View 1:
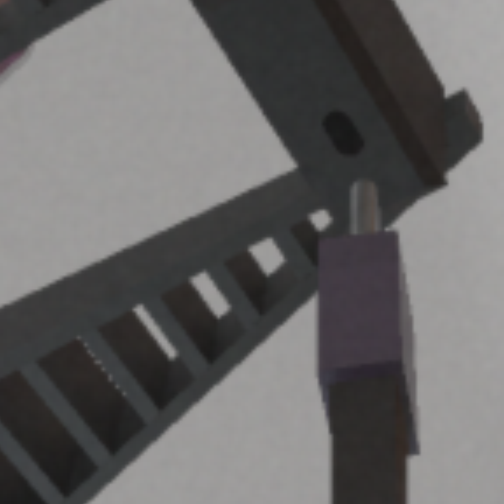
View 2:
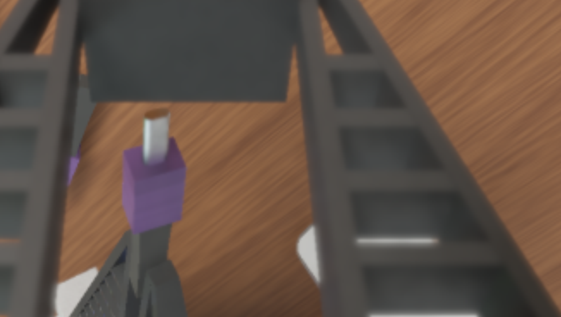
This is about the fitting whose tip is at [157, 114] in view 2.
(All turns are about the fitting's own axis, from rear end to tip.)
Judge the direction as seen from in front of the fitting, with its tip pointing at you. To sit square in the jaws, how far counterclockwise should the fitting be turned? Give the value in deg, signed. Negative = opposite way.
8
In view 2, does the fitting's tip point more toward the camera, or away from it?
toward
